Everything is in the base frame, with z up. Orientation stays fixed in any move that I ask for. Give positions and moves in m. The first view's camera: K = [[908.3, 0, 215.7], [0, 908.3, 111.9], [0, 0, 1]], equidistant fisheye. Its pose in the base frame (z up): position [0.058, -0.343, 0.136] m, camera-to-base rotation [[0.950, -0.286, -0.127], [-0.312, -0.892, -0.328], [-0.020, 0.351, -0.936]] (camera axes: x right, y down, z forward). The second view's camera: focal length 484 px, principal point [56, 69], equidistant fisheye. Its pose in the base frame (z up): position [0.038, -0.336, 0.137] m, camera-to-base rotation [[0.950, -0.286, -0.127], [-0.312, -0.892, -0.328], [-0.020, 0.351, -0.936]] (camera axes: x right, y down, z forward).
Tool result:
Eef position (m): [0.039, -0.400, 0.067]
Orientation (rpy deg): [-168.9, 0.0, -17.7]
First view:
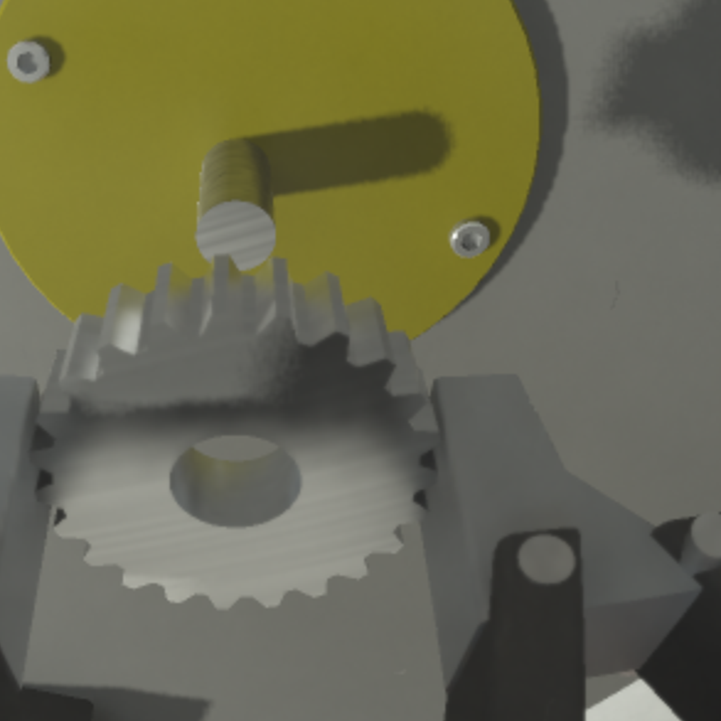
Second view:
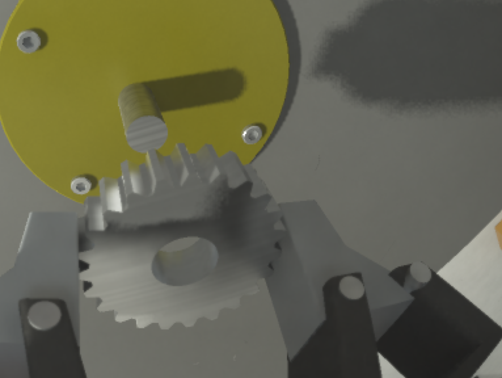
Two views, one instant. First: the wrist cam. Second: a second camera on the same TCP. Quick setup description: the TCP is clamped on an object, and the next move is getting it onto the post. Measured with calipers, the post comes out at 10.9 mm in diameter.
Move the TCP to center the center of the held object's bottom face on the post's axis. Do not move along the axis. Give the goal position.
[0.039, -0.400, 0.067]
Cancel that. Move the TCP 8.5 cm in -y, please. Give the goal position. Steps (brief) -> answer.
Now at [0.039, -0.400, 0.067]
Move by [0.000, -0.085, 0.000]
x: 0.039 + 0.000 = 0.039
y: -0.400 - 0.085 = -0.485
z: 0.067 + 0.000 = 0.067
So: [0.039, -0.485, 0.067]
